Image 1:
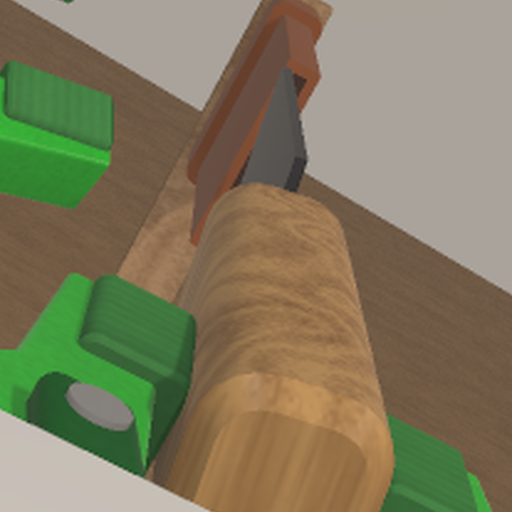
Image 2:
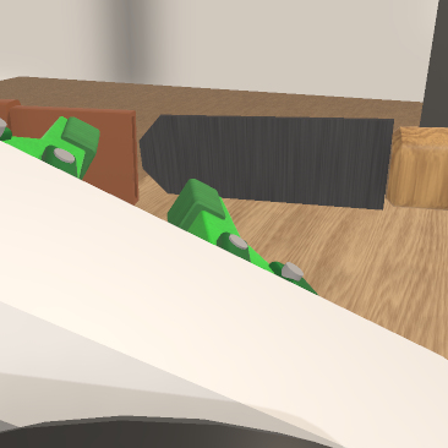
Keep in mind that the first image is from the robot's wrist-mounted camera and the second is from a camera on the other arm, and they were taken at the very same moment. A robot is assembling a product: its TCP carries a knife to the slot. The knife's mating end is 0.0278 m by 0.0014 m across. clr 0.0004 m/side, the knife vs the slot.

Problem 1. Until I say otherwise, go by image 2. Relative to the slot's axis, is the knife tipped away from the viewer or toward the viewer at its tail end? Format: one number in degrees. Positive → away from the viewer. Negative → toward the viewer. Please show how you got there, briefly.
If it were straight, the knife would be seen about 70° from end-on
It's seen about 69° from end-on
Its tail end leans 70 - 69 = 1° toward the viewer, so its tip points away from the viewer
Answer: -1
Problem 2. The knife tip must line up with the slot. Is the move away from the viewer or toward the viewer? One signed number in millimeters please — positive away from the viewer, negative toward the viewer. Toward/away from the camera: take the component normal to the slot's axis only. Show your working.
Image 2: tip at (141, 154), slot at (134, 158)
Image 1: tip at (254, 150), slot at (254, 160)
Let g be the gap along the axis, d the offset away from image 2's camera, and s the offset downward in image 2
s ≈ -1.6 mm
In image 2 it looks 2.0 mm out along the axis: 0.94 g + 0.35 d = 2.0
In image 1 it looks 0.2 mm across the axis (right is positive): 0.67 d - 0.74 s = 0.2
Solving: g = 2.7 mm, d = -1.5 mm
Answer: 1.5
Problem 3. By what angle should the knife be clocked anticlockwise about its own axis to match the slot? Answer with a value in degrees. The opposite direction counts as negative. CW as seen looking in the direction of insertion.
-10
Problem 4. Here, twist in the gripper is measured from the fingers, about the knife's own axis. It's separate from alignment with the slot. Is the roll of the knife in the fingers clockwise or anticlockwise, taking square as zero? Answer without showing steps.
anticlockwise
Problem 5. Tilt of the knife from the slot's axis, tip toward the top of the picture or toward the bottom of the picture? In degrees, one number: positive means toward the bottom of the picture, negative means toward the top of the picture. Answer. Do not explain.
1
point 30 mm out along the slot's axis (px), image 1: (254, 212)
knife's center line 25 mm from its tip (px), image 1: (255, 185)
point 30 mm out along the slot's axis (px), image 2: (224, 165)
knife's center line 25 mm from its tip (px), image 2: (216, 158)
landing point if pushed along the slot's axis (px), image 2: (133, 153)
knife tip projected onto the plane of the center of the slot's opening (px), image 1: (254, 146)
